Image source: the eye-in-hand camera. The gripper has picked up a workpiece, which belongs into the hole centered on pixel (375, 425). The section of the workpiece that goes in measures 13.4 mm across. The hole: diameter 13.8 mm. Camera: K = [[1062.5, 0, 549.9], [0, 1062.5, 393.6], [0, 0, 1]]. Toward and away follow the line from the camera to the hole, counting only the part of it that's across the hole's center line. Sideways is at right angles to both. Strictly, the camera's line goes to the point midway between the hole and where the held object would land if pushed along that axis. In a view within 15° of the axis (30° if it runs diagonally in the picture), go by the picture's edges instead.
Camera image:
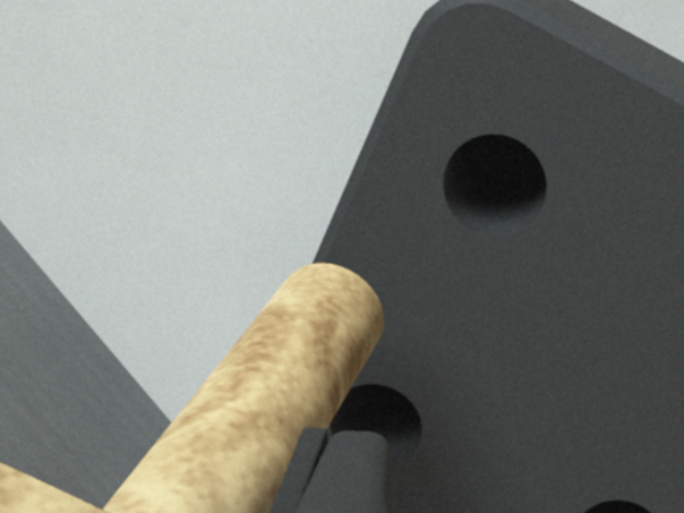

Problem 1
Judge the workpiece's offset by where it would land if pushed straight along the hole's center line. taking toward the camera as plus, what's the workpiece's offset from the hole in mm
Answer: +21.6 mm
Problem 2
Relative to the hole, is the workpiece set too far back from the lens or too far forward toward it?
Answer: Too far forward toward the lens, 21.6 mm.
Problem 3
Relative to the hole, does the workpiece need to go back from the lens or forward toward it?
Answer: Back from the lens, 21.6 mm.
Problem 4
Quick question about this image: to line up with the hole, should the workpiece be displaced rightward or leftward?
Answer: It should be displaced rightward.
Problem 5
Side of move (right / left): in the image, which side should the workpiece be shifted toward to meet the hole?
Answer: Right
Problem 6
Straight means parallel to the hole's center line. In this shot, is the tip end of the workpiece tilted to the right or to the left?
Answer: It's tilted to the right.
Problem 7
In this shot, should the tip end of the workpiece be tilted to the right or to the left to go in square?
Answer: It should be tilted to the left.
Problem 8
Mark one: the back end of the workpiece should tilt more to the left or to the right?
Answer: right
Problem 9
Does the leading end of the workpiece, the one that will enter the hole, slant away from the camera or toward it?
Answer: toward
